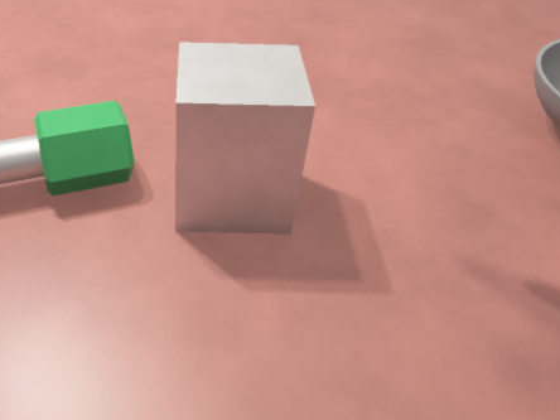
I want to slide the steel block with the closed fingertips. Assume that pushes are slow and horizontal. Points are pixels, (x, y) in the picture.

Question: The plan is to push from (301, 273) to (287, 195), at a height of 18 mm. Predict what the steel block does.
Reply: It slides, and turns counterclockwise by about 20° (seen from above).
